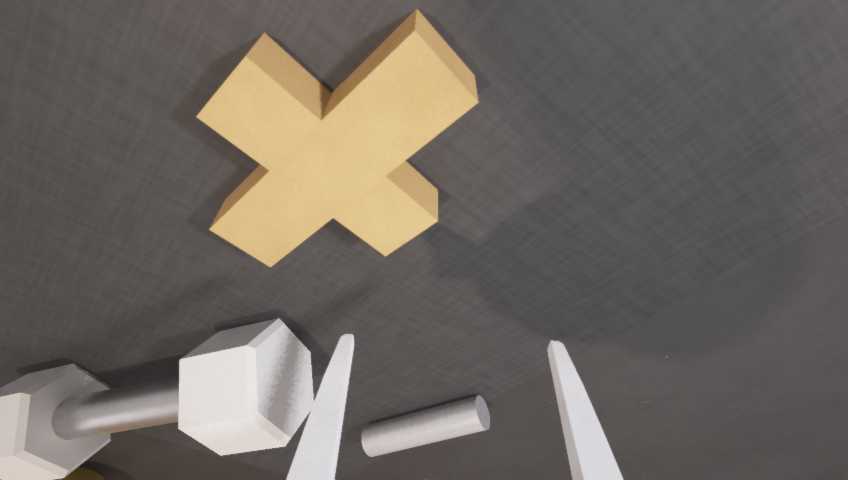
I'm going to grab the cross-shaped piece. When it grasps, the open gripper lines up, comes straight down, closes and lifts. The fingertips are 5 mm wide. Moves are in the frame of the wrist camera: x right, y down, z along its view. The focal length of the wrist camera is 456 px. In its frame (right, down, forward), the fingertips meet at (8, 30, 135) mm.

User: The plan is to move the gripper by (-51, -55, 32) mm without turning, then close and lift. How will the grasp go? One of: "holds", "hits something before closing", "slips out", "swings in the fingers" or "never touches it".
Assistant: hits something before closing

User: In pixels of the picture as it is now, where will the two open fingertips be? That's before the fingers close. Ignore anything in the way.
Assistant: (226, 170) and (385, 175)

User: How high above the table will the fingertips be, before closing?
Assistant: 10 mm

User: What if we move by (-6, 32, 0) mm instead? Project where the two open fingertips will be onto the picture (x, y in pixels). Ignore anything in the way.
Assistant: (331, 447) and (527, 453)

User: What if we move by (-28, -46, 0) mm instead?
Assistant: (260, 181) and (455, 188)

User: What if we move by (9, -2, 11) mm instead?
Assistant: (387, 324) and (567, 329)

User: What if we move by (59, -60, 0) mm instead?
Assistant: (553, 136) and (748, 143)

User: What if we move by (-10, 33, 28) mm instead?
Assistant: (338, 413) and (499, 418)

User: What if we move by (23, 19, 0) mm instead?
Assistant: (431, 402) and (626, 408)
